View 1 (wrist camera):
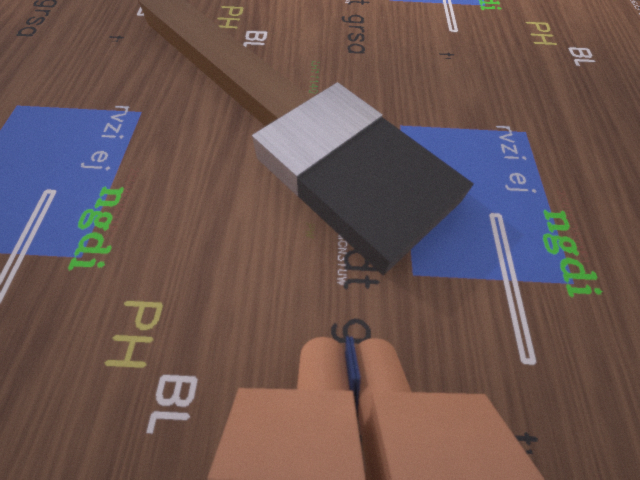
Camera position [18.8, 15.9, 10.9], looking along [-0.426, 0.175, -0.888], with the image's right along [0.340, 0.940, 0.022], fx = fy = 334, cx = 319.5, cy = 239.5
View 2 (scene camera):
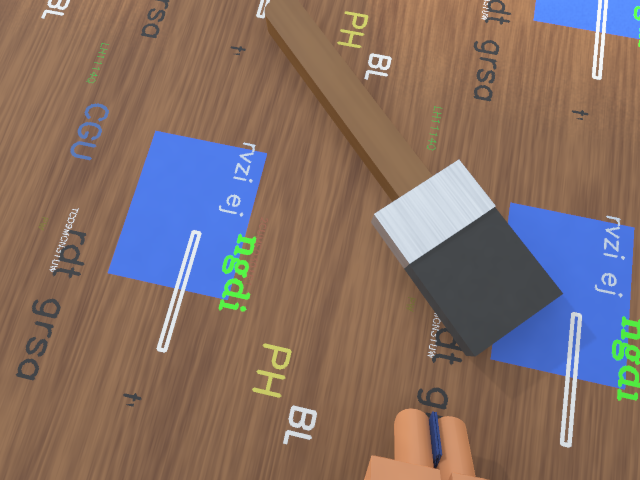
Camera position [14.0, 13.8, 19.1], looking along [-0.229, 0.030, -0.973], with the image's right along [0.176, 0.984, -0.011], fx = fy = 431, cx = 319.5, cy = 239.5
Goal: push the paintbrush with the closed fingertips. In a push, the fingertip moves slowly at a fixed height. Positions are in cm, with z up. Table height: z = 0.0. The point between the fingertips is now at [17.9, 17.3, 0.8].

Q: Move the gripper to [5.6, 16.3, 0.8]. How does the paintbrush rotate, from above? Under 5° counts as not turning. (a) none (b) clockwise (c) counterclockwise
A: a

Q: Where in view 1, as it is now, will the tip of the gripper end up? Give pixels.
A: [221, 91]
